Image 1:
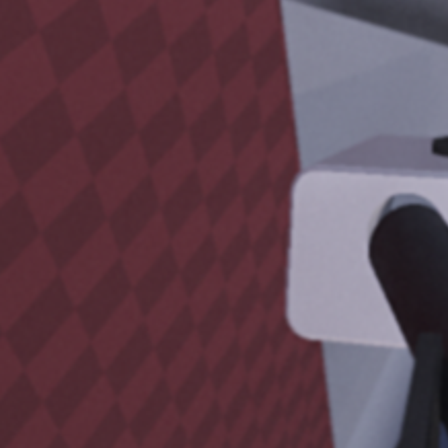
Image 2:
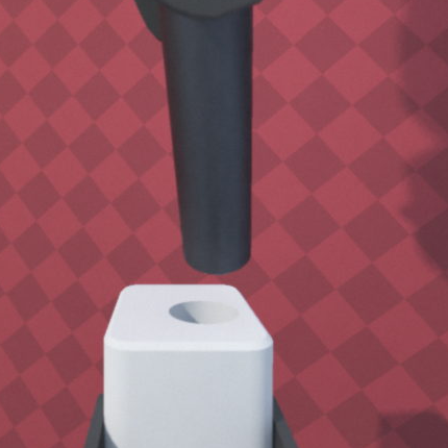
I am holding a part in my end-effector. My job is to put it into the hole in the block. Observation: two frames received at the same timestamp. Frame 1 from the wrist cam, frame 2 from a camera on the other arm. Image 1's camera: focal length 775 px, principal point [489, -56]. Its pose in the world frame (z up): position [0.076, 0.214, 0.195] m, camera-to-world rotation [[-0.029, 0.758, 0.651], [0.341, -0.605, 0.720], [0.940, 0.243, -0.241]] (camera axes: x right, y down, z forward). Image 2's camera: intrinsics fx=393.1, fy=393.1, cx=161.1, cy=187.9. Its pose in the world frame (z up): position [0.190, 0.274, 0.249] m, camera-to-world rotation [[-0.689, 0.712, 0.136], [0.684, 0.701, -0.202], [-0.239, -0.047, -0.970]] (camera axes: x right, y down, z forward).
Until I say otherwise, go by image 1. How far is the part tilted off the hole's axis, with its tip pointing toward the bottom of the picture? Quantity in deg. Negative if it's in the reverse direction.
-7
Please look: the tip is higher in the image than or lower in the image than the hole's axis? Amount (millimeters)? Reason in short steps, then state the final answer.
Tip at [408, 243], hole at [406, 235]
Gap along the axis ≈ 13.6 mm
Pushed straight in, it lands at [426, 223]
Its miss has a component of 13.0 px toward the top of the picture
Scale that way ≈ 5.38 px/mm
Offset = 13.0 / 5.38 = 2.4 mm
=> 2.4 mm higher
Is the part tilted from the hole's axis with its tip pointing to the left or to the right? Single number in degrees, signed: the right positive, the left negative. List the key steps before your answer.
Tip at [408, 243]
20 mm back along its center line: [439, 294]
If it were straight, that would be at [373, 279]
The difference has a component of 61.3 px to the right
At about 6.5 px/mm, that's 61.3 / 6.5 = 9.4 mm
Its tail end leans asin(9.4 / 20) = 28° that way, so its tip points to the left
=> -28
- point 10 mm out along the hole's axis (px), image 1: [392, 250]
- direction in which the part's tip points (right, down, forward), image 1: [-0.33, -0.02, 0.94]
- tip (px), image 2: [216, 255]
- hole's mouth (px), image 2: [203, 311]
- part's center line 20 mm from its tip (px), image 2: [213, 175]
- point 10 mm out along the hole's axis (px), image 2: [203, 268]
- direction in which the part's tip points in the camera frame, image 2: [0.11, 0.86, 0.49]
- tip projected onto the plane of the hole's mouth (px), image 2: [216, 317]
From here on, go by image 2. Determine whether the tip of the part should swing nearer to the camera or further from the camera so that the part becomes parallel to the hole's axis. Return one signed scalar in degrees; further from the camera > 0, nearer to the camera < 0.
-29
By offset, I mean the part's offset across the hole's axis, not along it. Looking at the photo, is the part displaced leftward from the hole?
No
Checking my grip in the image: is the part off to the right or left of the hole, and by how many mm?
Right, 3.0 mm
